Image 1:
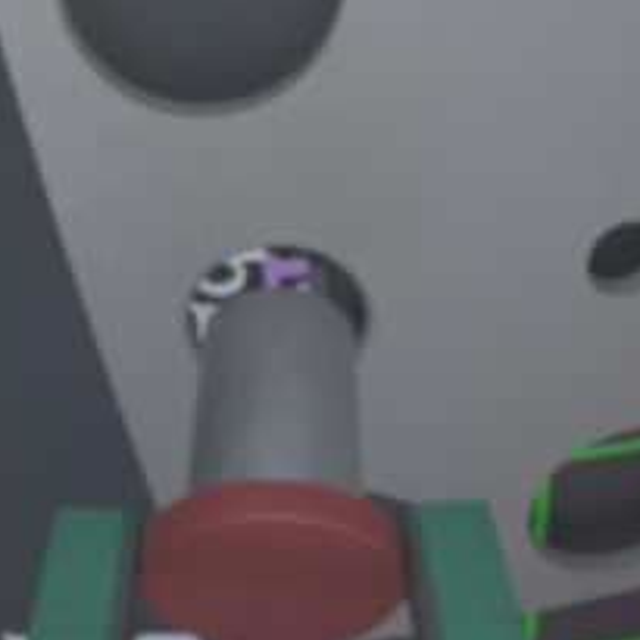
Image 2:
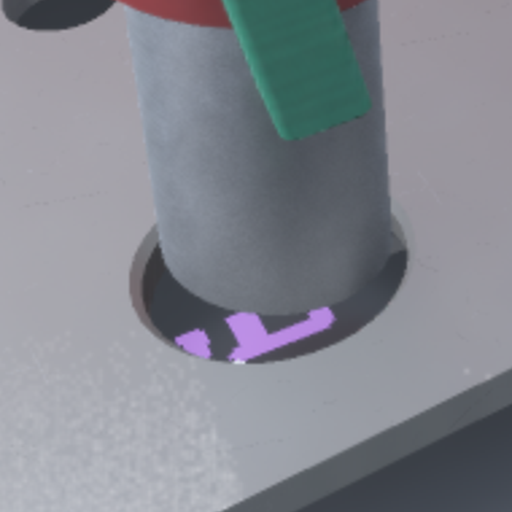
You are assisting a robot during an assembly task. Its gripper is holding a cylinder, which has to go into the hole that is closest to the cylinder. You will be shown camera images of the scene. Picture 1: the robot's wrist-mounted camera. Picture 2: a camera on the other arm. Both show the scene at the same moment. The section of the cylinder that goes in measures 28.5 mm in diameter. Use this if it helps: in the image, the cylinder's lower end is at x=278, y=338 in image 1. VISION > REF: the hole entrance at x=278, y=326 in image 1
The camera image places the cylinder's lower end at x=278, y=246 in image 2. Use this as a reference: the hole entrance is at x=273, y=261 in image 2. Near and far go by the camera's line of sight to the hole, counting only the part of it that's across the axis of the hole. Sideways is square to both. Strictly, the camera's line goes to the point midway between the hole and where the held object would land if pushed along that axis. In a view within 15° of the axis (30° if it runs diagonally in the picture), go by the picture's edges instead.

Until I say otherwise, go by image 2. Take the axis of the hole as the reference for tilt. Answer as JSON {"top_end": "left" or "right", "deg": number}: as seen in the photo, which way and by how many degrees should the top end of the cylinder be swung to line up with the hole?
{"top_end": "left", "deg": 9}
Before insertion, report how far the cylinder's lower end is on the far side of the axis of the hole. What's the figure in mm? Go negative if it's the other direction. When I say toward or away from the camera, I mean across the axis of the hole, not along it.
+0.1
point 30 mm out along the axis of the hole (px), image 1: x=280, y=431
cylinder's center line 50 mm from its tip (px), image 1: x=273, y=562
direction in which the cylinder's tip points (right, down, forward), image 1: [0.02, -0.50, 0.86]
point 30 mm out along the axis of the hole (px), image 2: x=213, y=76
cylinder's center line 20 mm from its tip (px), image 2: x=265, y=122
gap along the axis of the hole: 2.1 mm
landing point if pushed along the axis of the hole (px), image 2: x=282, y=258
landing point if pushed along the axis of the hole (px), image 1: x=278, y=331
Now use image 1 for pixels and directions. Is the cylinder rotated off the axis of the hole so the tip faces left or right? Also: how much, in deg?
right, 2°
